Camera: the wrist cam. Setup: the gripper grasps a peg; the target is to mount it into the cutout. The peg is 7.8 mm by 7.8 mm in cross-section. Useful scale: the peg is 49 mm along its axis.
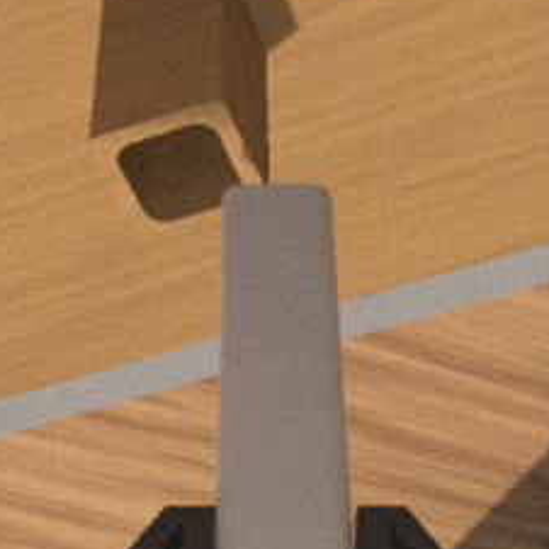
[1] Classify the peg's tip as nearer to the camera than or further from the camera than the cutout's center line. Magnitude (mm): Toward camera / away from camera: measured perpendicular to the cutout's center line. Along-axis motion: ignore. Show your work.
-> Tip at (277, 226), cutout at (180, 174)
Gap along the axis ≈ 10.2 mm
Pushed straight in, it lands at (274, 140)
Its miss has a component of 34.5 px nearer to the camera
Scale that way ≈ 10.37 px/mm
Offset = 34.5 / 10.37 = 3.3 mm
So: 3.3 mm nearer

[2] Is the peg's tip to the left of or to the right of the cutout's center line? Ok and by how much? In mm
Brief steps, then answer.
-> Tip at (277, 226), cutout at (180, 174)
Gap along the axis ≈ 10.2 mm
Pushed straight in, it lands at (274, 140)
Its miss has a component of 93.9 px to the right
Scale that way ≈ 13.05 px/mm
Offset = 93.9 / 13.05 = 7.2 mm
So: 7.2 mm right

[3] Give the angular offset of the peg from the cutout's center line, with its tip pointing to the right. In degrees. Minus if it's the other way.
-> 0

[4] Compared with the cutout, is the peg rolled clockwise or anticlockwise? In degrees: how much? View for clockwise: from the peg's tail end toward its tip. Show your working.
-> Across its tip, its midline runs from (222, 226) to (331, 226)
Matched to the cutout, that would run from (226, 241) to (328, 210)
So it's rolled about 20° clockwise
So: 20° clockwise

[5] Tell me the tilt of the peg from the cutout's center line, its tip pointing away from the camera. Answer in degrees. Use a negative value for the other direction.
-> 2

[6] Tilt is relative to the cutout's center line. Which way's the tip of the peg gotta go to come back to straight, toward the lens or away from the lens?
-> Toward
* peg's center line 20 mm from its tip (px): (280, 418)
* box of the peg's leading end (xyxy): [221, 181, 332, 269]
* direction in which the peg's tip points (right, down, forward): [-0.02, -0.64, 0.77]
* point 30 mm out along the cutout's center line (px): (170, 461)
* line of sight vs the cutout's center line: 38°
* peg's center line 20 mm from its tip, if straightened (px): (283, 428)
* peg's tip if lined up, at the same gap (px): (177, 261)
